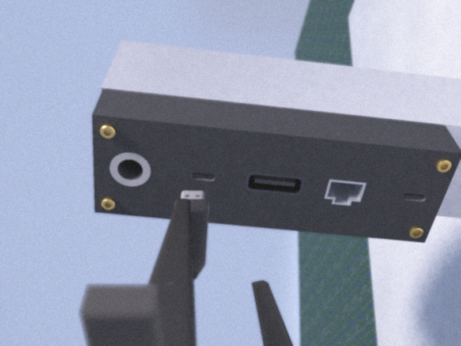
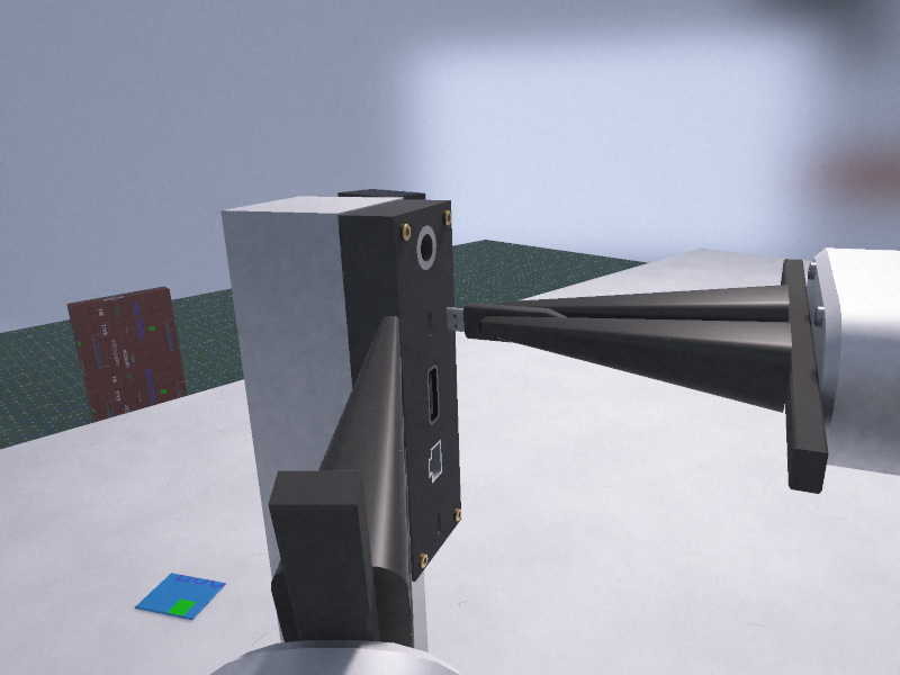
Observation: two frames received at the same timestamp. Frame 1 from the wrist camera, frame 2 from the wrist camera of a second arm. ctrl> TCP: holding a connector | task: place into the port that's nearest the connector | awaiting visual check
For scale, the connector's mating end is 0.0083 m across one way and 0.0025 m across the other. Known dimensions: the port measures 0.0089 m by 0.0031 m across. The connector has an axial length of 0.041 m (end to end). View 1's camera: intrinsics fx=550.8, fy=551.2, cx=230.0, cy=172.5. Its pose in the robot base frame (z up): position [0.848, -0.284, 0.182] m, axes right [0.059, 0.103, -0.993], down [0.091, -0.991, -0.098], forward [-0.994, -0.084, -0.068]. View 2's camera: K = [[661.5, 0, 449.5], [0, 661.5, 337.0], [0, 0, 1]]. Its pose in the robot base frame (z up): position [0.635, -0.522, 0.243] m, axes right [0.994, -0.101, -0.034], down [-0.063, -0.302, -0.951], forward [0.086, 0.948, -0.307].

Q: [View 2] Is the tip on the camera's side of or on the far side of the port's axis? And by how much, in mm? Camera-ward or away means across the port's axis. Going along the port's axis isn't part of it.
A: camera's side, 3 mm

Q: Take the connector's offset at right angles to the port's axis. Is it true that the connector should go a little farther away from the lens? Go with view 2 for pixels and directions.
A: Yes

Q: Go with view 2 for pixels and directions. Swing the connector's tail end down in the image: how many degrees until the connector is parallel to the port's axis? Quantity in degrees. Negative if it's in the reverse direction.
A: 0

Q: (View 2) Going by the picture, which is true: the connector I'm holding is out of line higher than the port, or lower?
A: higher
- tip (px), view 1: (193, 193)
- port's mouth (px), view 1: (203, 176)
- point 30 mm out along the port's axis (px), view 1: (199, 230)
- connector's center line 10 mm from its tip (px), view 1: (191, 210)
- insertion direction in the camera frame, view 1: [0.00, -0.57, 0.82]
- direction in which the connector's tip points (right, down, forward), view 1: [0.01, -0.57, 0.82]
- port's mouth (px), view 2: (430, 324)
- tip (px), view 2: (447, 318)
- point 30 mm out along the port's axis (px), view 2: (512, 332)
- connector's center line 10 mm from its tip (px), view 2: (475, 321)
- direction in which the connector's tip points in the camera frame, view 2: [-0.91, -0.09, 0.39]
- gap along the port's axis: 8 mm
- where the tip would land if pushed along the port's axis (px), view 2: (427, 317)
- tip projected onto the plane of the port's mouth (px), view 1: (194, 180)
